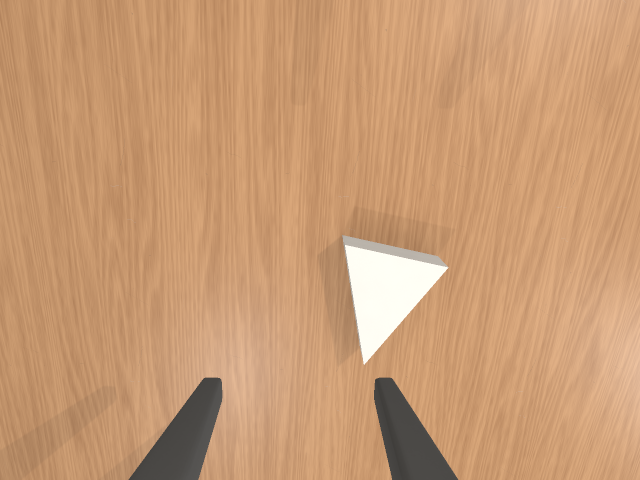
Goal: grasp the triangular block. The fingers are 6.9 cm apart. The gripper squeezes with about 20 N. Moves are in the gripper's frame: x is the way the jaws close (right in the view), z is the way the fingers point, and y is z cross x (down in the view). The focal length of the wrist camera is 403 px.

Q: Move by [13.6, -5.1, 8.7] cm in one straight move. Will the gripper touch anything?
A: No.

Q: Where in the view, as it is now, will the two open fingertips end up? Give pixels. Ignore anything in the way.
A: [462, 231] and [569, 232]

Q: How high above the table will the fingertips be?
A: 4.0 cm

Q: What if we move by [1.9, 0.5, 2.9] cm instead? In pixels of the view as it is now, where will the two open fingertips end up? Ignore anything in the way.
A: [270, 359] and [400, 360]

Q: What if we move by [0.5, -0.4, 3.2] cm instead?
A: [243, 342] and [374, 343]

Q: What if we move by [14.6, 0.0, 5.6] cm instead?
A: [487, 327] and [601, 328]
